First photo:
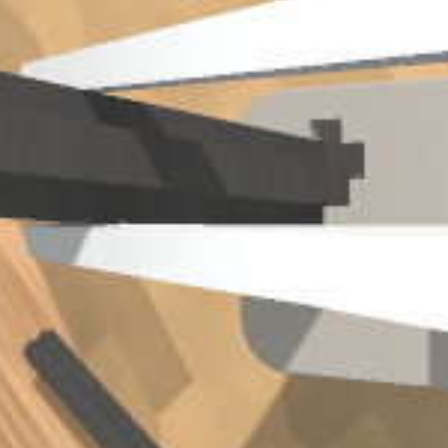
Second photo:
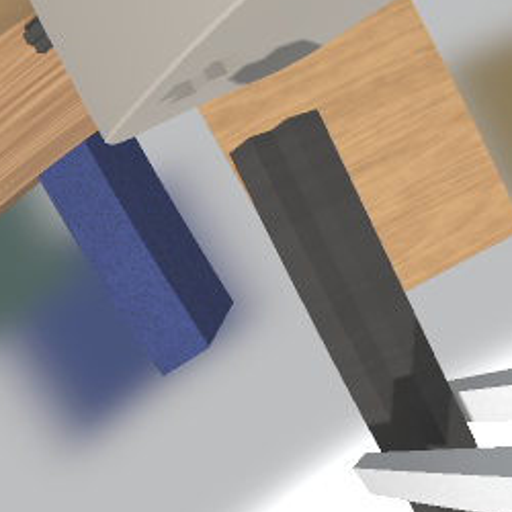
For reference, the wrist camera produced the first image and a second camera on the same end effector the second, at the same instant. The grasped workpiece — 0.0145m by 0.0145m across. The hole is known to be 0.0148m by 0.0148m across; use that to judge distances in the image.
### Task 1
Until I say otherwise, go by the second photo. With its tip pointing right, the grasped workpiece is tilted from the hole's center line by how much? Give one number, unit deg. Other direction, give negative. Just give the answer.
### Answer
4
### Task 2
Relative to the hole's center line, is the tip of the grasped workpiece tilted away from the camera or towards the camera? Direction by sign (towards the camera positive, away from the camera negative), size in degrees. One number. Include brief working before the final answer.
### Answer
If it were straight, the grasped workpiece would be seen about 87° from end-on
It's seen about 81° from end-on
Its tail end leans 87 - 81 = 6° towards the camera, so its tip points away from the camera
Answer: -6
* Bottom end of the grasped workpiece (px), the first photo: (308, 188)
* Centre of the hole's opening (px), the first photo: (326, 161)
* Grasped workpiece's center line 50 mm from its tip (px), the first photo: (105, 161)
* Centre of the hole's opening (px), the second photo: (203, 78)
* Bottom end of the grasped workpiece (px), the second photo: (275, 132)
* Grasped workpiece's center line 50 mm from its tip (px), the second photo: (414, 415)
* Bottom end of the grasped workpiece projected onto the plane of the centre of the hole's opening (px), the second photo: (234, 60)
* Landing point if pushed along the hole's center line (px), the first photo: (346, 183)
